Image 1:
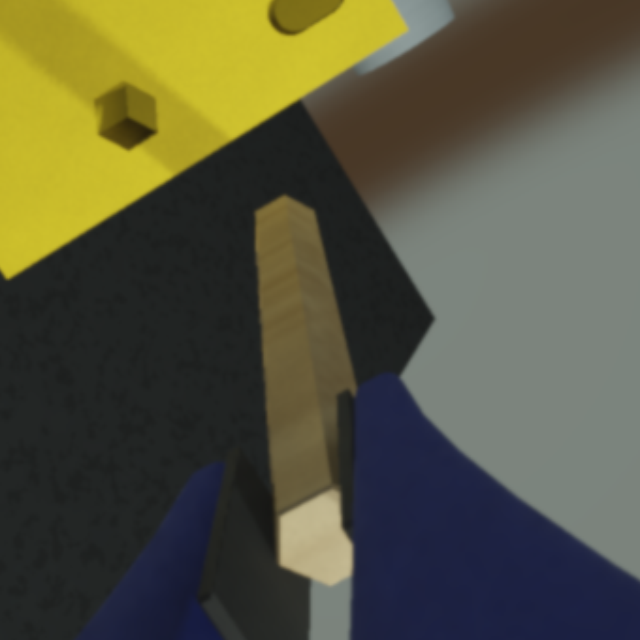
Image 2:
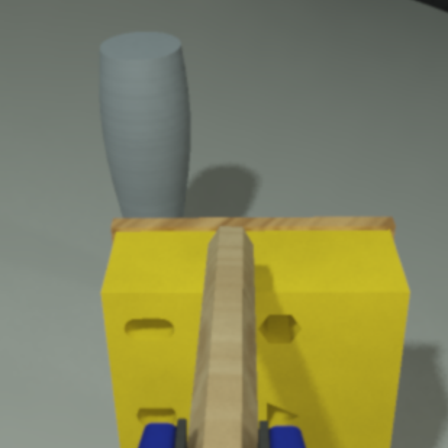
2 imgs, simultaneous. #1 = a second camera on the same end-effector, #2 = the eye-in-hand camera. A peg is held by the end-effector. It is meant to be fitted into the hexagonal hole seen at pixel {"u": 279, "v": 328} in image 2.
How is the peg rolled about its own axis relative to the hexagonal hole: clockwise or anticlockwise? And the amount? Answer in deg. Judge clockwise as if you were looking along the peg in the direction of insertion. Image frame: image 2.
clockwise, 2°
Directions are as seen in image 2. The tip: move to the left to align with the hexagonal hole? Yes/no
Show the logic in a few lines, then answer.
Tip at (230, 243), hexagonal hole at (279, 328)
Gap along the axis ≈ 1.8 mm
Pushed straight in, it lands at (230, 239)
Its miss has a component of 45.4 px to the left
Scale that way ≈ 3.73 px/mm
Offset = 45.4 / 3.73 = 12.2 mm
Answer: no
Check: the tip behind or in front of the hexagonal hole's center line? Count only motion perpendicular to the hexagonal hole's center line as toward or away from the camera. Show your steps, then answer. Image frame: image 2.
Image 2: tip at (230, 243), hexagonal hole at (279, 328)
Image 1: tip at (284, 226), hexagonal hole at (126, 116)
Let g be the gap along the axis, d the offset away from image 2's camera, and s the offset to the right in image 2
s ≈ -12.2 mm
In image 2 it looks -21.8 mm out along the axis: 0.68 g + 0.73 d + 0.03 s = -21.8
In image 1 it looks 29.8 mm across the axis (down is positive): -1.0 d + 0.08 s = 29.8
Solving: g = 1.5 mm, d = -30.8 mm
Answer: in front
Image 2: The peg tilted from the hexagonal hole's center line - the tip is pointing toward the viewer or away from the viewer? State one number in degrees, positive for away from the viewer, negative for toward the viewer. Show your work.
If it were straight, the peg would be seen about 36° from end-on
It's seen about 27° from end-on
Its rear end leans 36 - 27 = 9° toward the viewer, so its tip points away from the viewer
Answer: 9
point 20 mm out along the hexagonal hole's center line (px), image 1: (99, 131)
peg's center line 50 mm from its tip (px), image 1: (305, 367)
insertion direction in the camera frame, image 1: [0.00, -0.24, 0.97]
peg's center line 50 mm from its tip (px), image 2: (226, 364)
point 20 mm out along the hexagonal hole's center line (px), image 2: (284, 384)
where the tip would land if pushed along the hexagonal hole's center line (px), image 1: (285, 223)
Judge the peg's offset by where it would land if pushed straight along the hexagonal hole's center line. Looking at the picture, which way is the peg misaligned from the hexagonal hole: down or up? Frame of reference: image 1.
Down
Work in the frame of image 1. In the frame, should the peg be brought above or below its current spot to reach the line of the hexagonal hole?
Above
